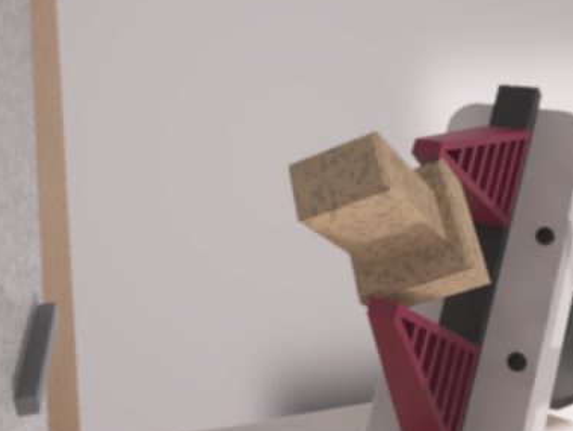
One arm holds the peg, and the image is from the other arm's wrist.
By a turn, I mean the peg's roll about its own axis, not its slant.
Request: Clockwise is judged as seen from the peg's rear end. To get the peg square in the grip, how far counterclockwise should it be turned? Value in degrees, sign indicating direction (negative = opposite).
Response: 30
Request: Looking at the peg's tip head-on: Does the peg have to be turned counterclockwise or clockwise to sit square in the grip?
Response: clockwise
